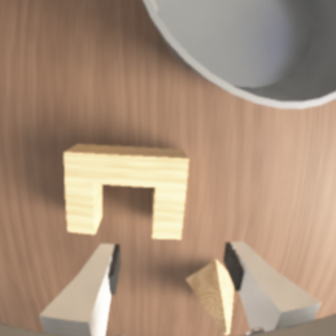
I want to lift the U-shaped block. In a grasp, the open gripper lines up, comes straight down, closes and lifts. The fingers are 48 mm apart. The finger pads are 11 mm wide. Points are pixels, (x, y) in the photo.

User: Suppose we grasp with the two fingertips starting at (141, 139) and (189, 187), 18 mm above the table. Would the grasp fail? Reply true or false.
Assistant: true
